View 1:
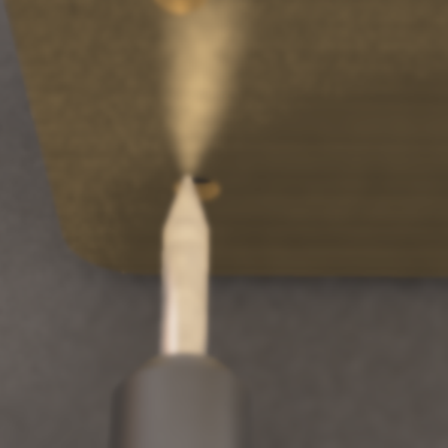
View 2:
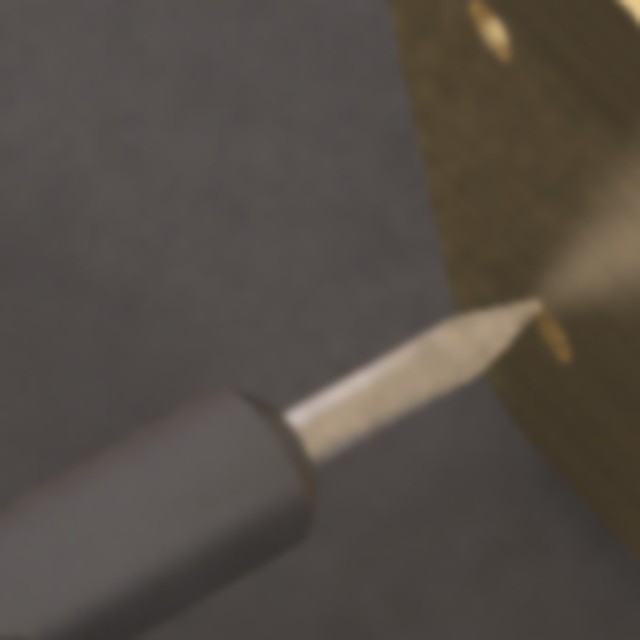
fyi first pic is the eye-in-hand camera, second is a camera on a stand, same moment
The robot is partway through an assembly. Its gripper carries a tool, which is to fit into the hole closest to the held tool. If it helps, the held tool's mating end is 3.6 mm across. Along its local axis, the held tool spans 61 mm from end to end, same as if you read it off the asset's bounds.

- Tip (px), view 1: [187, 178]
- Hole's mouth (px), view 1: [196, 189]
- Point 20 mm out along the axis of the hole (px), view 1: [181, 414]
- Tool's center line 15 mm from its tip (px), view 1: [183, 335]
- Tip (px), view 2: [538, 304]
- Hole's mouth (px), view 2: [551, 333]
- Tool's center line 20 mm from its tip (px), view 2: [259, 463]
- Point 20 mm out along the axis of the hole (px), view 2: [268, 498]
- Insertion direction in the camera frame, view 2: [0.78, -0.51, 0.35]
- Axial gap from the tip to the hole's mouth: 0.02 cm
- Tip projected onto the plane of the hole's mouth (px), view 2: [540, 302]
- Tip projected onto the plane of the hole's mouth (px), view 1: [187, 176]
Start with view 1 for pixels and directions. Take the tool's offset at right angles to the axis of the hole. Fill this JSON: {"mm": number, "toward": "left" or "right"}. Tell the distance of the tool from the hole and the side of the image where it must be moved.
{"mm": 0.9, "toward": "right"}
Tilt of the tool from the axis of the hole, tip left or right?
Left
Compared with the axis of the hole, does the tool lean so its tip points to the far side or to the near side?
Far side
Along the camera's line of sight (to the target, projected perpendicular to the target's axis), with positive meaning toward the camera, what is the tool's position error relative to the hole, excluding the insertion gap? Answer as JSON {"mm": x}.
{"mm": 2.0}
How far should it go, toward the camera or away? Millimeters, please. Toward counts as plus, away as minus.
-2.0 mm
